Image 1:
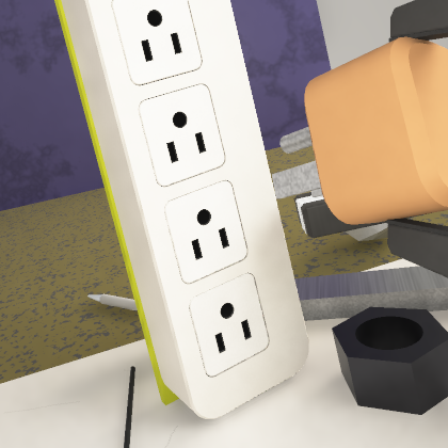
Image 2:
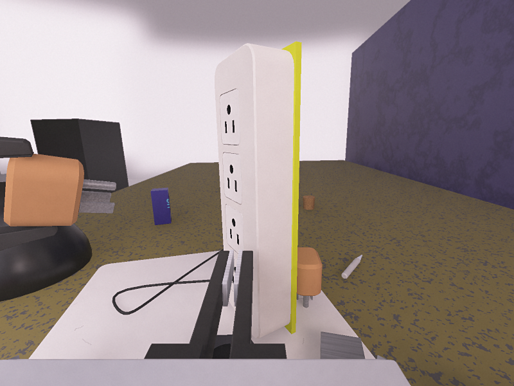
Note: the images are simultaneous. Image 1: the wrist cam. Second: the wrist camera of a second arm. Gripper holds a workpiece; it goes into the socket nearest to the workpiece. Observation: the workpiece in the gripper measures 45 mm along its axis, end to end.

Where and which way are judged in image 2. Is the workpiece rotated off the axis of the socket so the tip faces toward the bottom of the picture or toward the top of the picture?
down

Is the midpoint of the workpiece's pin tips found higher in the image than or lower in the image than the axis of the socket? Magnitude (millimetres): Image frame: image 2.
2.9 mm lower

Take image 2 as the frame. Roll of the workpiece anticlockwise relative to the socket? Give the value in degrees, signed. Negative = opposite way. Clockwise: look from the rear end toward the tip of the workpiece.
-16

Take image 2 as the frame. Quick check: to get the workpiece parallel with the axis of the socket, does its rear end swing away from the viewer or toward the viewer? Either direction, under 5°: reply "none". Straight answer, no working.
away

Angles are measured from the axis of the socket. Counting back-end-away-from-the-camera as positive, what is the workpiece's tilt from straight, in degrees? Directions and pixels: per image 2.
-14 degrees

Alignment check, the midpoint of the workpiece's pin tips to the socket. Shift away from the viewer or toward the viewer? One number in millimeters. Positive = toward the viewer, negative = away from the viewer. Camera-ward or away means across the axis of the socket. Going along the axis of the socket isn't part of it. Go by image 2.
10.3

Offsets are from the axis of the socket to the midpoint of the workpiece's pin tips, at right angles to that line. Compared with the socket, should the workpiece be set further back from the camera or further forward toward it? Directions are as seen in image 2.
Further forward
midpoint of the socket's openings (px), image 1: (183, 134)
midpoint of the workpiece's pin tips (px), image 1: (289, 166)
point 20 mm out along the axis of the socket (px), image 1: (210, 135)
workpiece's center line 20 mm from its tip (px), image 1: (350, 147)
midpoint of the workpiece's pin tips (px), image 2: (113, 195)
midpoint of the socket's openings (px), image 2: (231, 177)
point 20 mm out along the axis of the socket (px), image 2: (204, 180)
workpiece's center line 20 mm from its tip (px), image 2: (72, 192)
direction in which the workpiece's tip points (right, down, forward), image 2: [0.74, 0.08, 0.67]
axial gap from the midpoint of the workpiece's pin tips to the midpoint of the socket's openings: 73.1 mm
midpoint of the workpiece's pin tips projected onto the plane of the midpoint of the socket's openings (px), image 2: (226, 182)
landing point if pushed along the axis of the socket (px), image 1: (165, 153)

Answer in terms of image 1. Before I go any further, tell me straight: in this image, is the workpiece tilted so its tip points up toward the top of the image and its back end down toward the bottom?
No

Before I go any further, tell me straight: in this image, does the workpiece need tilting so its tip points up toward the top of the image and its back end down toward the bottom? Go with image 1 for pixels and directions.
Yes
